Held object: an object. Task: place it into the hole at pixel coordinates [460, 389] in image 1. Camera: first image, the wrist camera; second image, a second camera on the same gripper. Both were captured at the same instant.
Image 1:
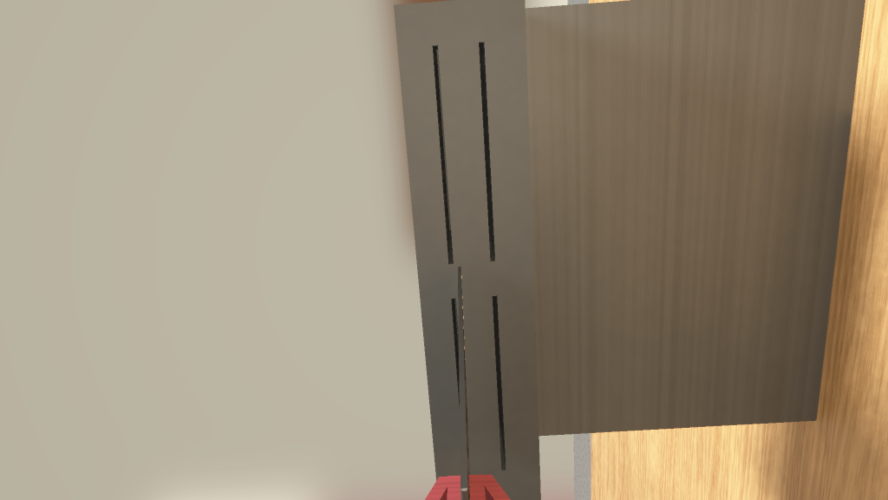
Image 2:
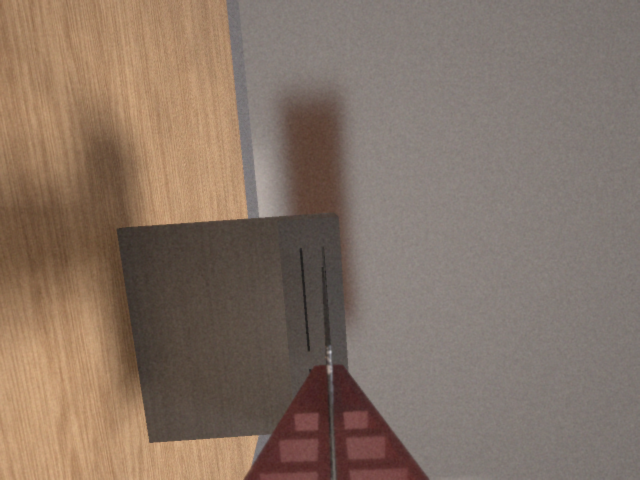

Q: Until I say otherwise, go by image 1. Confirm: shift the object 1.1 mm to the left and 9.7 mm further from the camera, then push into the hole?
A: Yes. It's already straight, so go ahead.
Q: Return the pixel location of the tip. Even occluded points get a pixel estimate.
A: x=463, y=360
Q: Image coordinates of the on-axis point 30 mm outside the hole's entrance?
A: x=461, y=456
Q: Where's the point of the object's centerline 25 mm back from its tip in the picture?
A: x=464, y=410
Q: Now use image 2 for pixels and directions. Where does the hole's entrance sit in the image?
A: x=326, y=299
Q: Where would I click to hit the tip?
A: x=324, y=319
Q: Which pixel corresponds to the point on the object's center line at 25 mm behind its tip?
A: x=326, y=340
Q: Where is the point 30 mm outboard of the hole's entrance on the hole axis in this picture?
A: x=328, y=322
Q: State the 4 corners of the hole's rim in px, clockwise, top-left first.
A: x=321, y=248, x=324, y=248, x=331, y=348, x=328, y=348
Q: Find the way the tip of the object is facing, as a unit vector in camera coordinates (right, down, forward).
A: [-0.01, -0.13, 0.99]
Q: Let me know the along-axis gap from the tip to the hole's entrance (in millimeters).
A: 1.6
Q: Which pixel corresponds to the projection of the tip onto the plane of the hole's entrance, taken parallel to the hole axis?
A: x=324, y=317
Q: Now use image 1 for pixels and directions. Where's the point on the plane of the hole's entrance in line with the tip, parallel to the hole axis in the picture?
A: x=463, y=357
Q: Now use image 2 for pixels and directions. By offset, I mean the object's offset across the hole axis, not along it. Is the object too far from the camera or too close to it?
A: Too far from the camera, by 9.7 mm.
